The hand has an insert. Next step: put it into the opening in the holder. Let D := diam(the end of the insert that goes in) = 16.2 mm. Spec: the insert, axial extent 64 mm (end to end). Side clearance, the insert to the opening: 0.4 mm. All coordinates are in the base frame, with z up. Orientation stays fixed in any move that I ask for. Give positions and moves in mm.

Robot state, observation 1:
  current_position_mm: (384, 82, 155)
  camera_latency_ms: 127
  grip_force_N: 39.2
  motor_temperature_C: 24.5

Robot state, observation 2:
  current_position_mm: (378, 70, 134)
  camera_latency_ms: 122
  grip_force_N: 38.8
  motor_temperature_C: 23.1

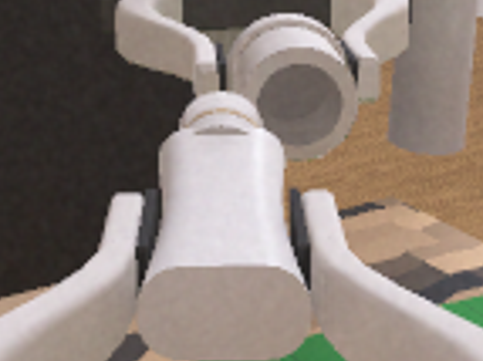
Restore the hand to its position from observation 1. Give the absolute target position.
(384, 82, 155)
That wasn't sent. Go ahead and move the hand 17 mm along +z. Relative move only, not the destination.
(0, 0, 17)
